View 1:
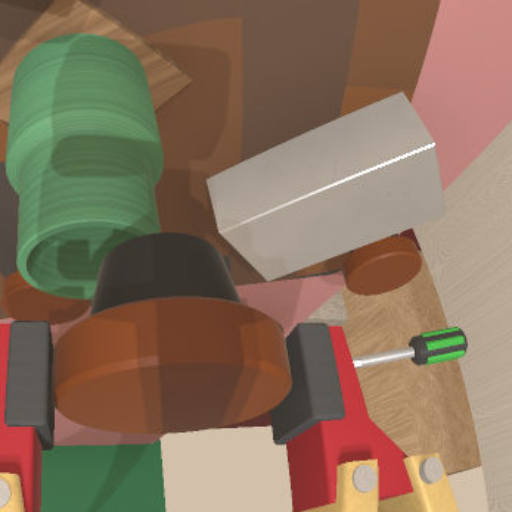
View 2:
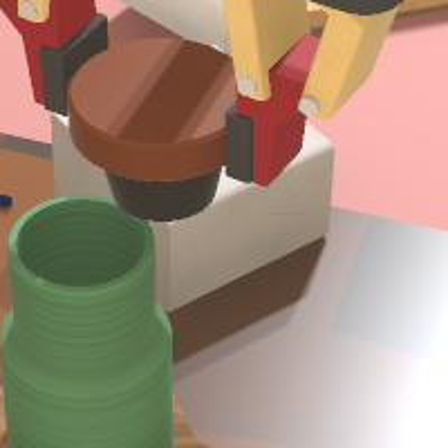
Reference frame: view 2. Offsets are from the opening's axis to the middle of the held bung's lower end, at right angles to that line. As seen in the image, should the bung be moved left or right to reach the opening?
Left

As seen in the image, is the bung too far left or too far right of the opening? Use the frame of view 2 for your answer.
Too far right

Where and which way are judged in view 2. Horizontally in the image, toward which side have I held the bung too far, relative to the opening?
The right.

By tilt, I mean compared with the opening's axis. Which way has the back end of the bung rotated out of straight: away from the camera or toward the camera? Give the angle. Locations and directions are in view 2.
Away from the camera, 2°

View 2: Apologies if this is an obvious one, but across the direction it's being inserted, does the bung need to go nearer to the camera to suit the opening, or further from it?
nearer

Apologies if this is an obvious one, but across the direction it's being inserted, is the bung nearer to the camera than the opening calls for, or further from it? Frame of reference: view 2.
further
